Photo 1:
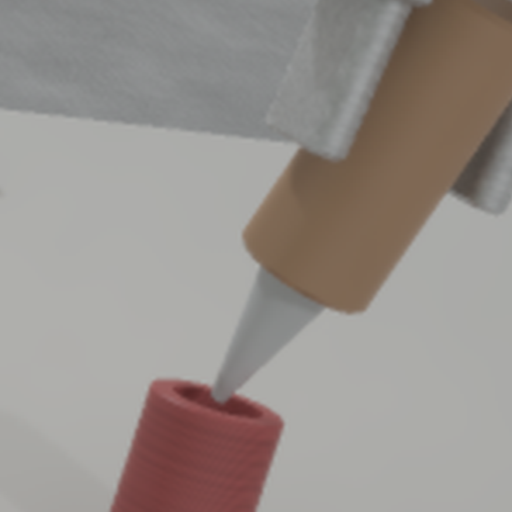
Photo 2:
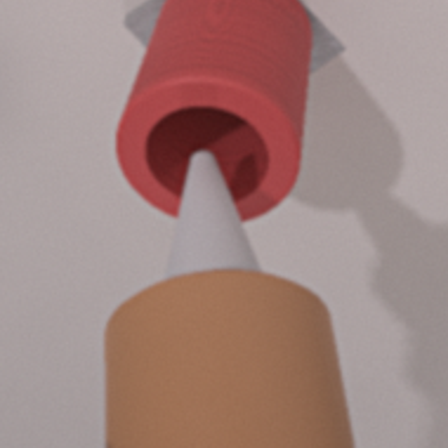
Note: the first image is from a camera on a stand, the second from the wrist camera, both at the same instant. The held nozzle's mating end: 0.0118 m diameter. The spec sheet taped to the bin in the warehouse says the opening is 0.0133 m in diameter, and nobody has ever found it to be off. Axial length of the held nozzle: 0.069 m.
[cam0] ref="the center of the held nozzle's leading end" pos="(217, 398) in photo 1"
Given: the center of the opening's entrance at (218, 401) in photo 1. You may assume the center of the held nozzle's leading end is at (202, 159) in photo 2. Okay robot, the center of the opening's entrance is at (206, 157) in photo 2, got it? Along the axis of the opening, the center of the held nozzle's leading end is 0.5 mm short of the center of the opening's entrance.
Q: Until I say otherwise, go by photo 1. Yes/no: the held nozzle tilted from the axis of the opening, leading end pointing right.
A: no

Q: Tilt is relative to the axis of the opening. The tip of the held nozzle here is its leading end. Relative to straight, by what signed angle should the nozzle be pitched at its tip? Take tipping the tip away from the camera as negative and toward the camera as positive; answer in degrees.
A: +3°

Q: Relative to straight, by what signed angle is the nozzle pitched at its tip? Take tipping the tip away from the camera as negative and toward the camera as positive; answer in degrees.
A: -3°
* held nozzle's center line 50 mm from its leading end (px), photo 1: (412, 110)
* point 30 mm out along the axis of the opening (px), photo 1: (281, 205)
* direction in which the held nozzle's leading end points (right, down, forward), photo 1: [-0.47, 0.81, 0.36]
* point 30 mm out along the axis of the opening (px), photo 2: (158, 361)
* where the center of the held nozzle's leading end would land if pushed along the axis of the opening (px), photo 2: (203, 156)
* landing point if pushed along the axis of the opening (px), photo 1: (216, 401)
